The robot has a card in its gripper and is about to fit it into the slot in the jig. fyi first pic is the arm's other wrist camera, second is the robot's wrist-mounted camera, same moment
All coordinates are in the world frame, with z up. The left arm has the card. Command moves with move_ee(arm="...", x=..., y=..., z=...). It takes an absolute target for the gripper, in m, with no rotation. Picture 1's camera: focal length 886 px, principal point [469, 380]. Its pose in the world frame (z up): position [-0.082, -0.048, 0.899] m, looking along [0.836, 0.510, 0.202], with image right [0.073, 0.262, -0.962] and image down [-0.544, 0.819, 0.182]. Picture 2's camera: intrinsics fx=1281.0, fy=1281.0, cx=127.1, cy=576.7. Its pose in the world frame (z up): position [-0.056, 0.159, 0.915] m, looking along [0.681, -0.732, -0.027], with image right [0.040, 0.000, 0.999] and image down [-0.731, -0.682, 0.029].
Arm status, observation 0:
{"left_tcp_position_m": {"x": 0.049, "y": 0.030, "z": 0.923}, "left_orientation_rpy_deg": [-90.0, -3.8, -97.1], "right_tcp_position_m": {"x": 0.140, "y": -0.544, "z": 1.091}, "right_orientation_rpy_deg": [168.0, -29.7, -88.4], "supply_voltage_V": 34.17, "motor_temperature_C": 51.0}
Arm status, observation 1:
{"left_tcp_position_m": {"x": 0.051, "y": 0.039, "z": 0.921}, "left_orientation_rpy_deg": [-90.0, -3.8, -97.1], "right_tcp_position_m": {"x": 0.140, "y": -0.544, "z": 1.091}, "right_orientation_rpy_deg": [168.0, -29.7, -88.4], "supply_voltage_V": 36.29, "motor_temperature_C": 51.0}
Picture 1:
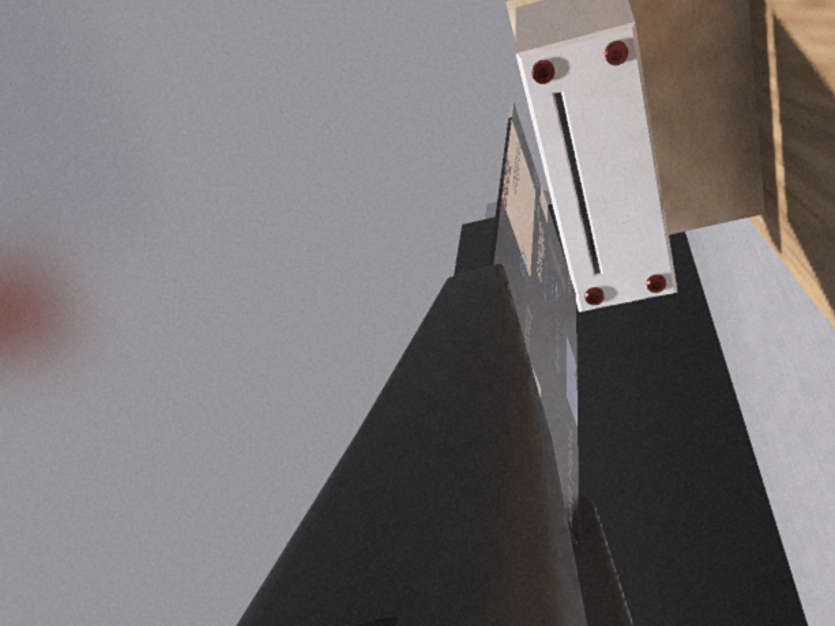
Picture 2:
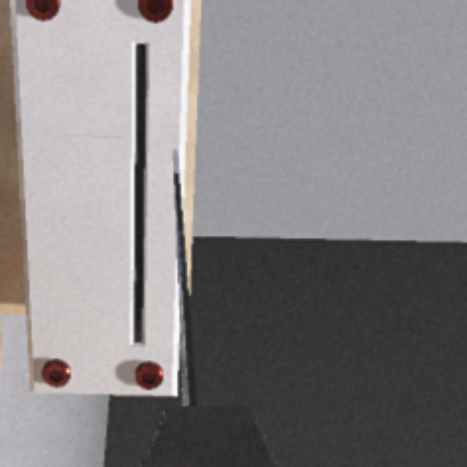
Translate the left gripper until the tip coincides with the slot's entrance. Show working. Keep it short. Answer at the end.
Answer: Now at {"x": 0.051, "y": 0.039, "z": 0.921}
Move by {"x": 0.020, "y": 0.006, "z": -0.008}
x: 0.051 + 0.020 = 0.071
y: 0.039 + 0.006 = 0.045
z: 0.921 - 0.008 = 0.913
Answer: move_ee(arm="left", x=0.071, y=0.045, z=0.913)
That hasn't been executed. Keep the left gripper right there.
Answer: move_ee(arm="left", x=0.051, y=0.039, z=0.921)
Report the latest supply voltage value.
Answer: 36.29 V
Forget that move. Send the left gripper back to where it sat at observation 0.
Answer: move_ee(arm="left", x=0.049, y=0.030, z=0.923)
